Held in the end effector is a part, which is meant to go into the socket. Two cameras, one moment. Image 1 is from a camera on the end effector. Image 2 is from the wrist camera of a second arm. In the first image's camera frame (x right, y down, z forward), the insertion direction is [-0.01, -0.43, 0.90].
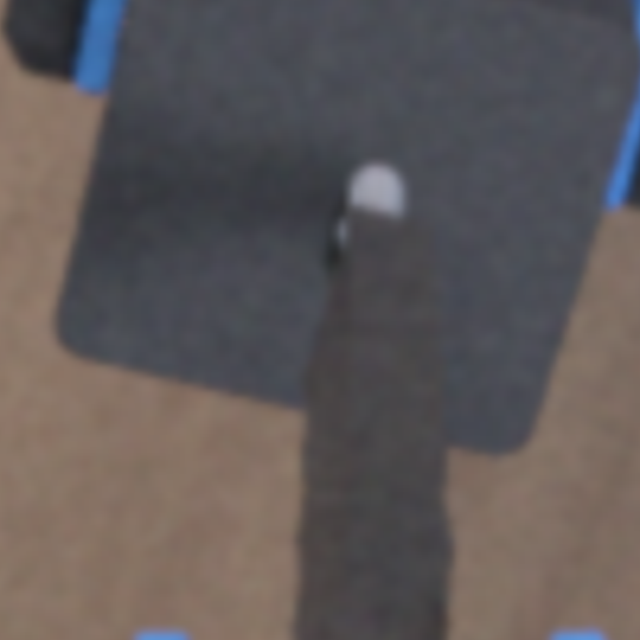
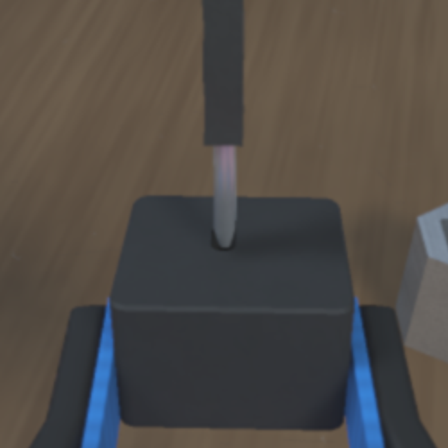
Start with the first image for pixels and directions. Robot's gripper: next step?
Move the part 2.5 mm further from the camera. Then guide it straight in.
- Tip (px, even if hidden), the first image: (368, 197)
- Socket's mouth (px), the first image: (359, 238)
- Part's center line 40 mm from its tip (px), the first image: (369, 587)
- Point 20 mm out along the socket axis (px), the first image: (358, 409)
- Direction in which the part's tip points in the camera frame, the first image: [0.00, -0.43, 0.90]
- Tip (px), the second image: (225, 241)
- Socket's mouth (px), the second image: (223, 237)
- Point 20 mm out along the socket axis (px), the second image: (223, 64)
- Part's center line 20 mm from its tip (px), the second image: (224, 63)
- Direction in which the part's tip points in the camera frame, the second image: [0.00, 0.84, 0.54]
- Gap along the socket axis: 1.1 mm
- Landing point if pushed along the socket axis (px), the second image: (225, 249)
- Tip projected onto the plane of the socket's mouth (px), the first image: (368, 189)
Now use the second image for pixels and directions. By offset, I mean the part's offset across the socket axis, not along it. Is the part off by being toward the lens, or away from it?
Toward the lens, 2.6 mm.
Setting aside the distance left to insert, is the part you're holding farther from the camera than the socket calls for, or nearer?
Nearer
